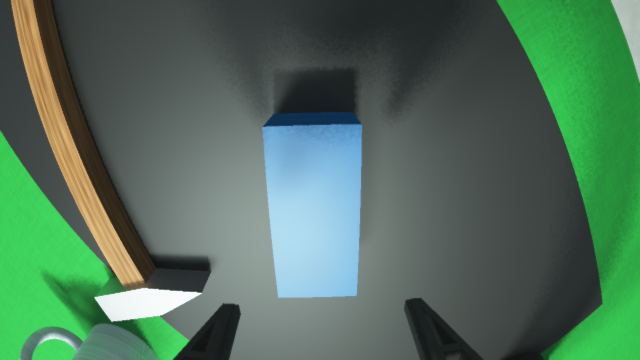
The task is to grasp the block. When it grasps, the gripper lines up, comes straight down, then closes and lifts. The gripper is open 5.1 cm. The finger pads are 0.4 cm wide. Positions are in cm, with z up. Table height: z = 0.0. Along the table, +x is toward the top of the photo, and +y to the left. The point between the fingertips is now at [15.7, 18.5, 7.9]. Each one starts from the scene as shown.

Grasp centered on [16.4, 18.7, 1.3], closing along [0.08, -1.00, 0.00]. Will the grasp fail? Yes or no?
No

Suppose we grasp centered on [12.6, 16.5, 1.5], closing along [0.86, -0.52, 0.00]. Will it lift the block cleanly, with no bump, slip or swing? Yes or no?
No

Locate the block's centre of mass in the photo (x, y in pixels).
[314, 205]

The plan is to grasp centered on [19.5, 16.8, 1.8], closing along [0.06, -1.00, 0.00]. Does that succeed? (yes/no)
no

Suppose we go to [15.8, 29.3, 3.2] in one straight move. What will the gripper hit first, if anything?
Nothing

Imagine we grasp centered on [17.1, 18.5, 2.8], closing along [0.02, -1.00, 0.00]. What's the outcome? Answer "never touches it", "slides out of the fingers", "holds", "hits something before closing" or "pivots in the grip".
holds

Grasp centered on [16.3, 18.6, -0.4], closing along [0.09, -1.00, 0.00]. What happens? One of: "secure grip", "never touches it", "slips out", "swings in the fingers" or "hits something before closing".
hits something before closing

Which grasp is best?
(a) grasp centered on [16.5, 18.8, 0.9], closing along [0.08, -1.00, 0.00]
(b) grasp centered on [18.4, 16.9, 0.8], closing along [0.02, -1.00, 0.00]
(a)

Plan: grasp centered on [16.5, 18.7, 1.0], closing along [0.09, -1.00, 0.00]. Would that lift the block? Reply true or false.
true
